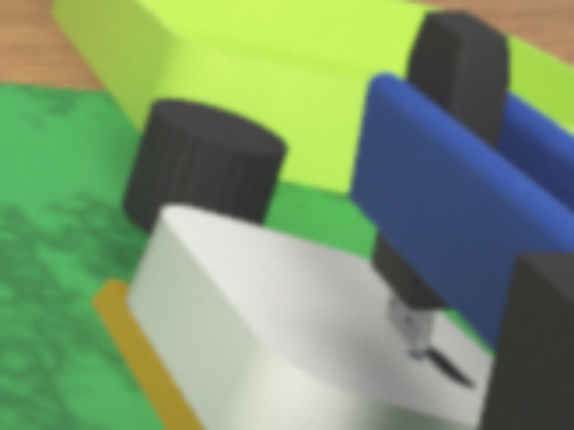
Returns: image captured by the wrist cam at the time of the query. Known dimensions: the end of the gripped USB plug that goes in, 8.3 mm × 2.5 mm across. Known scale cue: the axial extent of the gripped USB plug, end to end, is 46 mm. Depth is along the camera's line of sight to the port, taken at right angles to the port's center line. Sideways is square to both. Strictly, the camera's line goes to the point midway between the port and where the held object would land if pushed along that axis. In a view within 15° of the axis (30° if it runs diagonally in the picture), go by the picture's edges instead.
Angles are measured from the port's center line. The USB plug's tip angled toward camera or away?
away
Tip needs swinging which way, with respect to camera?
Toward the camera.
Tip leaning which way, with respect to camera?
Away from the camera.
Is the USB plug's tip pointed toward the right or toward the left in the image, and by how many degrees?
Toward the right, 10°
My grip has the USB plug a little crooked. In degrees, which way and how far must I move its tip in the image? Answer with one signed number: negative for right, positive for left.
10°
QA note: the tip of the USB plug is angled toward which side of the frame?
Right
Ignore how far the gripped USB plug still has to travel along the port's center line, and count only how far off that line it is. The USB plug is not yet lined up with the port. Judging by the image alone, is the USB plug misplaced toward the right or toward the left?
Toward the left
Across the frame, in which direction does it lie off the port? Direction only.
left
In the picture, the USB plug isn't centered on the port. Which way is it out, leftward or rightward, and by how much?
Leftward, 5.4 mm
